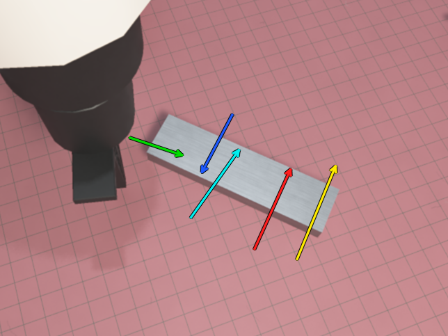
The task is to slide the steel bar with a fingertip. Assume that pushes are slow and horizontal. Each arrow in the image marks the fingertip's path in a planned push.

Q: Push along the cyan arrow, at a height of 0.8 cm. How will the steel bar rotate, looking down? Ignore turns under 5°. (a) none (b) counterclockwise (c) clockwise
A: c
